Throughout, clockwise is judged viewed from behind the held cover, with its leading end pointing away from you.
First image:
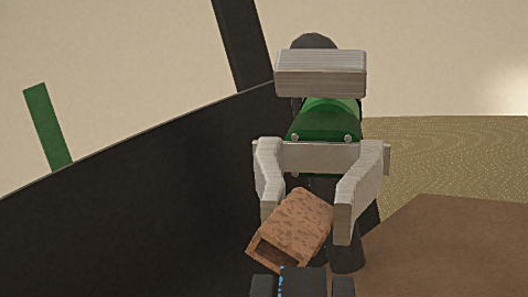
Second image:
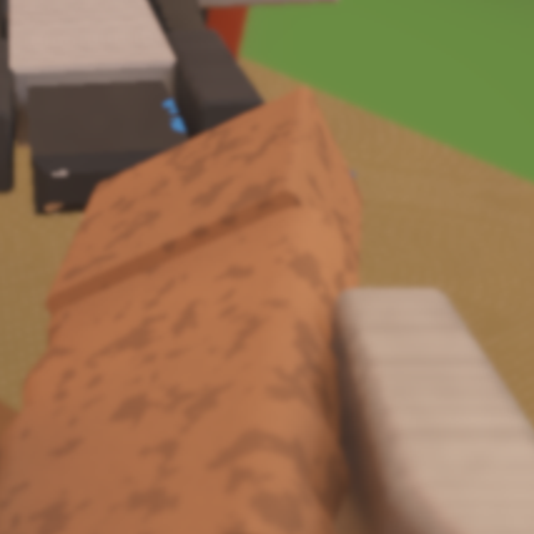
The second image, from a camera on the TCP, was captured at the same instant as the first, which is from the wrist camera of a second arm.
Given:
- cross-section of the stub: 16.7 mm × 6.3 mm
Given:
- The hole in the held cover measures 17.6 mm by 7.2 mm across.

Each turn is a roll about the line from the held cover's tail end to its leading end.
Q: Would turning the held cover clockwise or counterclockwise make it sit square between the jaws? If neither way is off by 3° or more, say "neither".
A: clockwise
